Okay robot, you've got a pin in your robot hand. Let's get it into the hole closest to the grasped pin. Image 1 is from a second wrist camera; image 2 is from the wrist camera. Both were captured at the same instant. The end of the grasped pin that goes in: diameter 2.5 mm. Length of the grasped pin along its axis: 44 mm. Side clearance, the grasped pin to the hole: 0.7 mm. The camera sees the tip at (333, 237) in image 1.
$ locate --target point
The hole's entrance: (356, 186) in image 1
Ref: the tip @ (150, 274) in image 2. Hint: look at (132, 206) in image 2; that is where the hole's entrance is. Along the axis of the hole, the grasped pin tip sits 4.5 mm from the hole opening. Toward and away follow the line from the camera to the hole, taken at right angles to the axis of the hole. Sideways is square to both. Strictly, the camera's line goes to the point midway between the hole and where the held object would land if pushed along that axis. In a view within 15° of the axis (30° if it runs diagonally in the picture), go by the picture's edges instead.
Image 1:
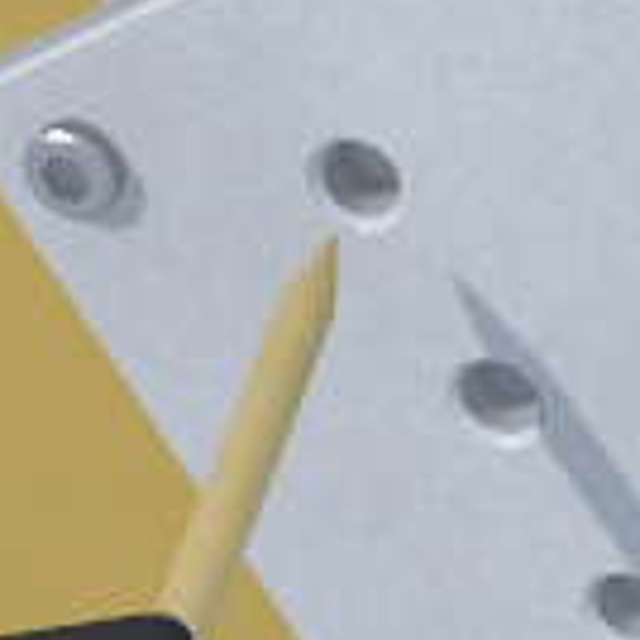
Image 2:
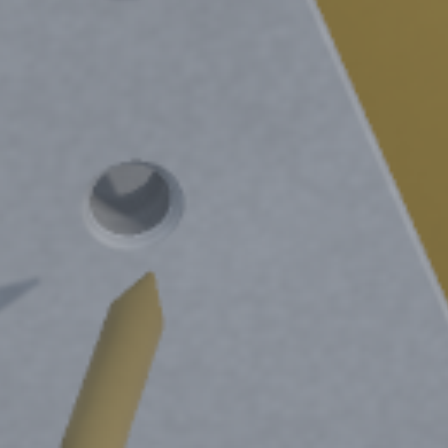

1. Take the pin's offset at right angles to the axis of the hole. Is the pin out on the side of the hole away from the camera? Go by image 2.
Yes
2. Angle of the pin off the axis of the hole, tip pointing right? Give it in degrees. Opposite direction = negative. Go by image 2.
20.2
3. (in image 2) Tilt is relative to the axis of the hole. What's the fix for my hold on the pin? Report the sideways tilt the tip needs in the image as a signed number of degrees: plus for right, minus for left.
-20.2°
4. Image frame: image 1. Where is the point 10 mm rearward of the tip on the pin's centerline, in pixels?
(260, 424)
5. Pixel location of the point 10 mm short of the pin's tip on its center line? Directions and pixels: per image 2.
(109, 398)
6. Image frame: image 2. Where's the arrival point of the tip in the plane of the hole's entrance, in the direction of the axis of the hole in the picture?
(132, 221)
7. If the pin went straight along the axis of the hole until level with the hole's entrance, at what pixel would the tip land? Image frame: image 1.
(373, 186)
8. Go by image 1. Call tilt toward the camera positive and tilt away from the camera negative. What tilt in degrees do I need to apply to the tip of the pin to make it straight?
-16.0°
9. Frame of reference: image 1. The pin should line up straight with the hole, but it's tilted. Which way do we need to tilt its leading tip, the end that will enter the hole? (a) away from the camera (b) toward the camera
a
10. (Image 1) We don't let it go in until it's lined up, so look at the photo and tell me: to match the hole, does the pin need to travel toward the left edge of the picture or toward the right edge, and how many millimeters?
Toward the left edge, 0.6 mm
